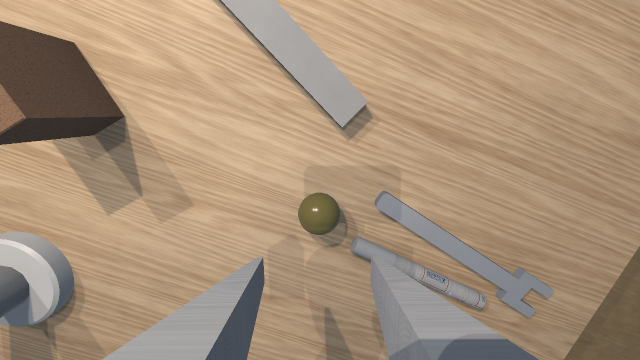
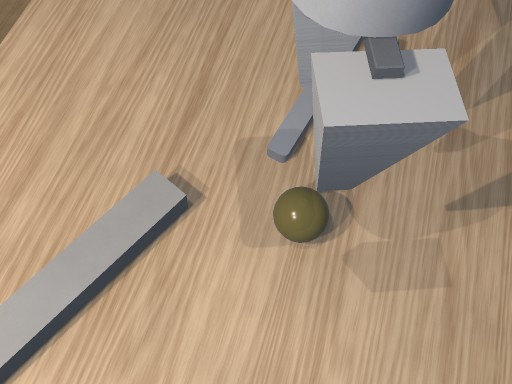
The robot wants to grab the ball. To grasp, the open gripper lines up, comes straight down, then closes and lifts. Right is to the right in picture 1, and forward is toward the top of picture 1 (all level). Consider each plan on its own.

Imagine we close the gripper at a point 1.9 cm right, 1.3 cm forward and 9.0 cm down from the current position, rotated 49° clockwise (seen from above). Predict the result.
A finger catches its edge, and pushes it aside.

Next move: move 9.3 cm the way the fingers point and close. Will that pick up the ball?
Yes

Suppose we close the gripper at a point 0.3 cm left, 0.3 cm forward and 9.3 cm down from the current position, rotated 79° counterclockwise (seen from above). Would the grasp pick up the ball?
Yes

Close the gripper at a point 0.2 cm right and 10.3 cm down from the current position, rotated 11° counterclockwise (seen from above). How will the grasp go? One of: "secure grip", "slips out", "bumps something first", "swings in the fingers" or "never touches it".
secure grip

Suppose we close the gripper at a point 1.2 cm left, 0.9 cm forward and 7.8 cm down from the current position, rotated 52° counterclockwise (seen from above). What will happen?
The fingers miss it, and close on air.

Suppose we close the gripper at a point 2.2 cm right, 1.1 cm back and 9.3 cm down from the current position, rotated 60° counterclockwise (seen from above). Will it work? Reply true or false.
false

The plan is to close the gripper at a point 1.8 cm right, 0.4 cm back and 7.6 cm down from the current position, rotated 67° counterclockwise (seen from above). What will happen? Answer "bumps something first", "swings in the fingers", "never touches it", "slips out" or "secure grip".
never touches it
